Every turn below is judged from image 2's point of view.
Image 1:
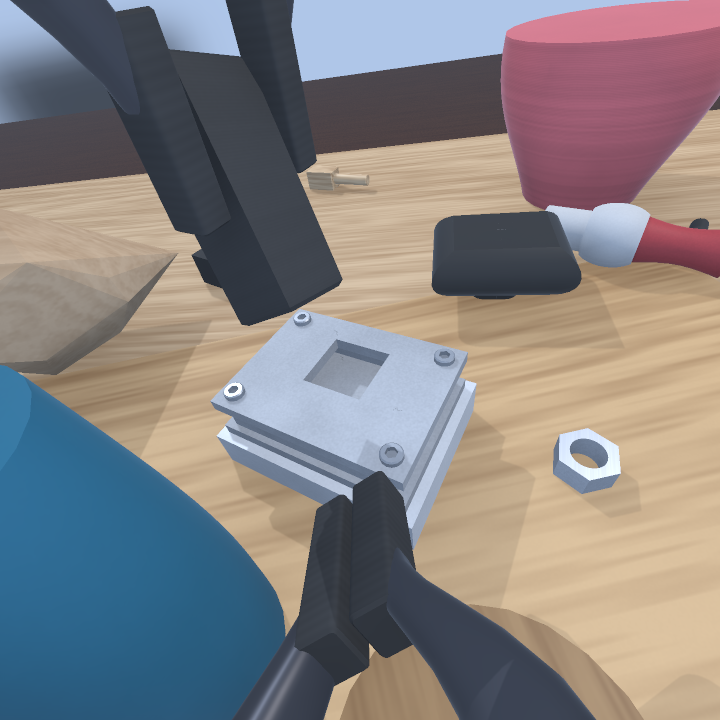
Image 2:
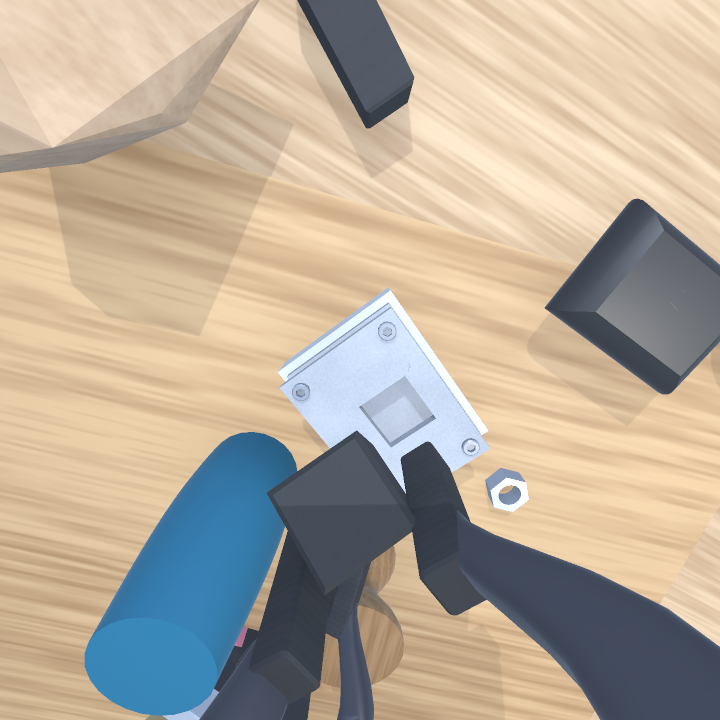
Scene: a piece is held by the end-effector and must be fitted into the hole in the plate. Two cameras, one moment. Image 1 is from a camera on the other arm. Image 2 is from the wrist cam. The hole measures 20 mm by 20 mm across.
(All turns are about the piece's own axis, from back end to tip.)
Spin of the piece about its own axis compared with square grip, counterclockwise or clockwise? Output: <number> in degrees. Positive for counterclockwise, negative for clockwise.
3
